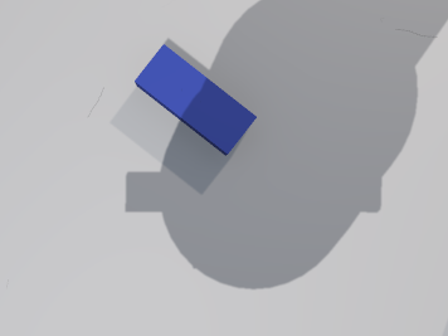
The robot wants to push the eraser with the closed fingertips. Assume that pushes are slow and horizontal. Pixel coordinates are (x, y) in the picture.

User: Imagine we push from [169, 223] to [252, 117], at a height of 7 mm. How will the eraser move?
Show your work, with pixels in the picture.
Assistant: In the picture, it goes mostly up.
The center of mass is at [195, 101].
The push's line passes right of the center of mass.
Pushing up, right of the center of mass, turns it counterclockwise.
Answer: It slides, and turns counterclockwise by about 35° (seen from above).
